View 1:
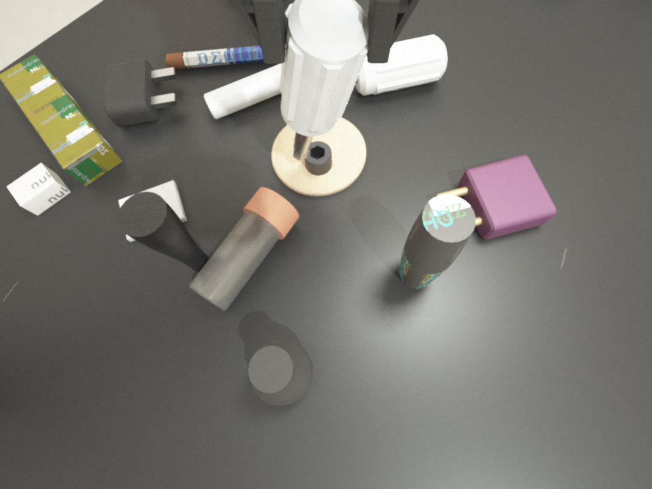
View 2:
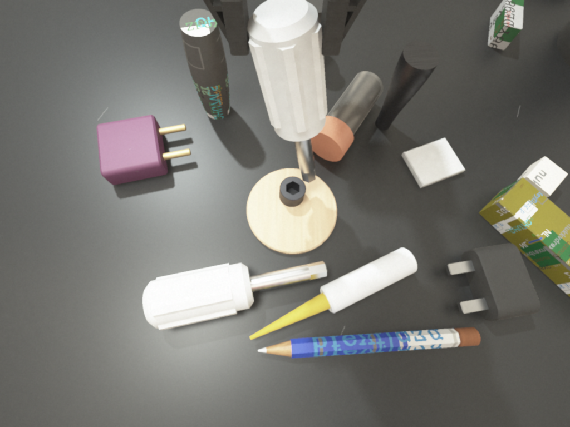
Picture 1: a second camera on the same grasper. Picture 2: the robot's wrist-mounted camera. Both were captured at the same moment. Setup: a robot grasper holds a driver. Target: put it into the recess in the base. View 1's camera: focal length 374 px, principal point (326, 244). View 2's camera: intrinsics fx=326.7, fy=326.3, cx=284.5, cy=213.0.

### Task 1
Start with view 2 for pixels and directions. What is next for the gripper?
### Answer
Tilt the driver's tail end 14° right and 7° toward the camera, pivoting on its tip. Move the driver 8.0 mm left and 6.6 mm toward the camera. Then guide it straight in.
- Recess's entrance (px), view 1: (317, 152)
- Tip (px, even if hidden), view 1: (299, 154)
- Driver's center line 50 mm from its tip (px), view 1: (311, 104)
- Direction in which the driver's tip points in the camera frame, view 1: [-0.16, 0.18, 0.97]
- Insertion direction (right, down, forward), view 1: [0.05, 0.35, 0.93]
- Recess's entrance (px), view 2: (292, 188)
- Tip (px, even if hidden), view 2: (309, 177)
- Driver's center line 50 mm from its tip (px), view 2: (298, 115)
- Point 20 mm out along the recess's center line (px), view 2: (295, 173)
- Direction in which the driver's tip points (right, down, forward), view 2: [0.16, 0.49, 0.86]
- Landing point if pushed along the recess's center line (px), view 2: (307, 181)
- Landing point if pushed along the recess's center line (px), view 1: (301, 159)
